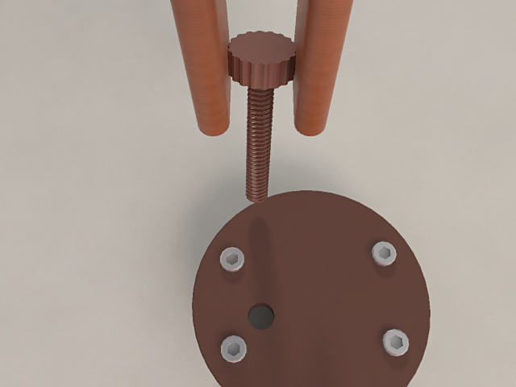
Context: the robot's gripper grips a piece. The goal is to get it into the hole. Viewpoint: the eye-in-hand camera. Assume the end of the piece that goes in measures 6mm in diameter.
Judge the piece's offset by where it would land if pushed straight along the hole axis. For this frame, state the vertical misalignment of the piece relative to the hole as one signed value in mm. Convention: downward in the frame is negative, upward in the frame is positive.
+31 mm
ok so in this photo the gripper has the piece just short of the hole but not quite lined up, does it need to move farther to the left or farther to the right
farther to the right
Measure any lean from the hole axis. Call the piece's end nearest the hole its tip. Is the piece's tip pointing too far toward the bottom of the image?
Yes
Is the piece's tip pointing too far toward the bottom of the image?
Yes
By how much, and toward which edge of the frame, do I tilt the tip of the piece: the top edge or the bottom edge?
25° toward the top edge
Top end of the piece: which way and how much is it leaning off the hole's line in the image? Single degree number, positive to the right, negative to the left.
2°
